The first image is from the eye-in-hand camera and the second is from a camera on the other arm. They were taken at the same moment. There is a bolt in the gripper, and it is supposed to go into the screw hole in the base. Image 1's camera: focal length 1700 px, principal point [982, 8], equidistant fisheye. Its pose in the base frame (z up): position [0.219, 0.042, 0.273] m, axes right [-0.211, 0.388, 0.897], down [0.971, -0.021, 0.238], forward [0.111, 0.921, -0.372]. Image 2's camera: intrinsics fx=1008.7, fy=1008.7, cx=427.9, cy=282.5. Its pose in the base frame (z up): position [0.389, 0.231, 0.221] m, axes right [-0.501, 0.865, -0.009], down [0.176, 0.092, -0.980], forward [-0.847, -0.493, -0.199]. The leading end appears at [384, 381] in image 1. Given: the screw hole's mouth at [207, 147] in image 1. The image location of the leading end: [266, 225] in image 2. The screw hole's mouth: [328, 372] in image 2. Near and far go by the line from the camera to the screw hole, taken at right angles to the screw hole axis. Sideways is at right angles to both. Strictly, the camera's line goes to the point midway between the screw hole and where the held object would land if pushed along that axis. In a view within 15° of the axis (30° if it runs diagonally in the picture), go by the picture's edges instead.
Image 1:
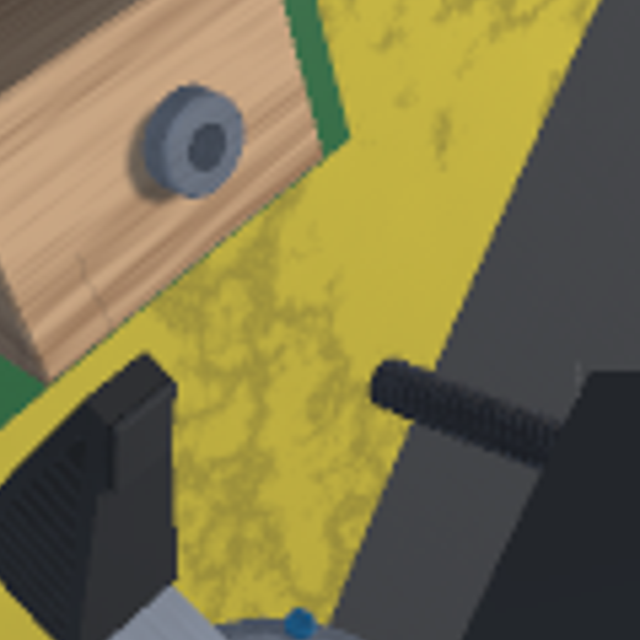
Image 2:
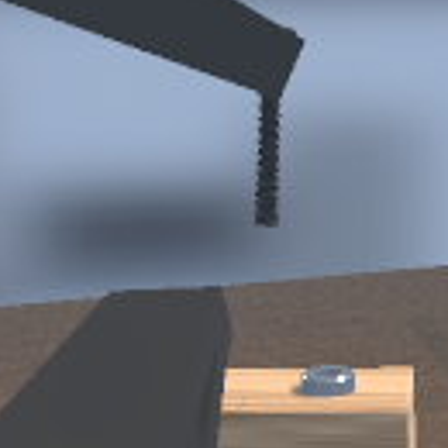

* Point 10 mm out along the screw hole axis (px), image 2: [326, 313]
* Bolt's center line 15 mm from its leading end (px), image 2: [269, 128]
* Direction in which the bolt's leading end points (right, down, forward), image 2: [-0.06, 0.98, 0.18]
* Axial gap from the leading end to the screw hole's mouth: 25.7 mm
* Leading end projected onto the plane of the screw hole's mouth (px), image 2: [273, 383]
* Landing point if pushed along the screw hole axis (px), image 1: [158, 265]

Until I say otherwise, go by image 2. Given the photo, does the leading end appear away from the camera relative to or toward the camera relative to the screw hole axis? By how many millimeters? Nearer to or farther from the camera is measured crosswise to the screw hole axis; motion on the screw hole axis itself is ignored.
Toward, 5.0 mm

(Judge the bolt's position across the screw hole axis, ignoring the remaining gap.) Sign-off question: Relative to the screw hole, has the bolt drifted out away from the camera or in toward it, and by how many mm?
In toward the camera, 5.0 mm

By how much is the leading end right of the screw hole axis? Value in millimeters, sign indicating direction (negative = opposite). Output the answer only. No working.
-9.0

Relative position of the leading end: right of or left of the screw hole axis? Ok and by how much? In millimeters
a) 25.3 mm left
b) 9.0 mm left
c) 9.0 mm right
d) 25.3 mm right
b

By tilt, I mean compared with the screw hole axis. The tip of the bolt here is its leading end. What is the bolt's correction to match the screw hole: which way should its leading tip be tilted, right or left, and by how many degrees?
Right, 4 degrees

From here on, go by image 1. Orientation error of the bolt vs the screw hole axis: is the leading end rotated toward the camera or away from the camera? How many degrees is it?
Toward, 1°

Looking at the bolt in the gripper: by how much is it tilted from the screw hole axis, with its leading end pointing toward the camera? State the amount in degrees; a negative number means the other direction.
+1
